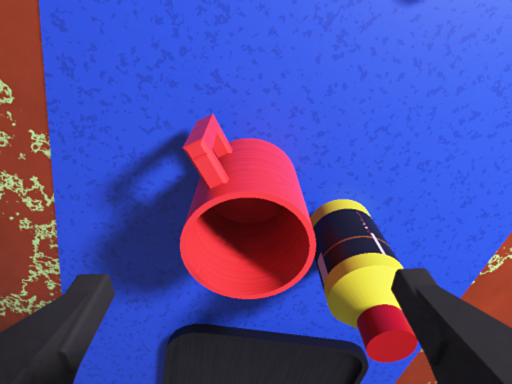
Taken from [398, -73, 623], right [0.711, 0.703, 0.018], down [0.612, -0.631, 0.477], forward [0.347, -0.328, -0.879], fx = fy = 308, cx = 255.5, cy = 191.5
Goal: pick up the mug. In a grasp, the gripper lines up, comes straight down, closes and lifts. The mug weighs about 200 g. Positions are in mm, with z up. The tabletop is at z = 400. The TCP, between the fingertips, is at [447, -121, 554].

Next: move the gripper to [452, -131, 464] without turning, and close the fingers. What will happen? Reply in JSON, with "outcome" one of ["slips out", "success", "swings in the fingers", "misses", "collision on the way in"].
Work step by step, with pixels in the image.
Open fingertips: [172, 182] and [320, 180]
Their height above the table: 64 mm
Way in: clear.
The fingers overlap it by 20 mm from their tips.
Width at the pads: 50 mm
Once gripped, the pads press on it head-on.
Weight: about 200 g
Center of mass: [244, 200], 29 mm horizontally from the middle of where it's gripped
The pads can hold that.
Answer: {"outcome": "success"}
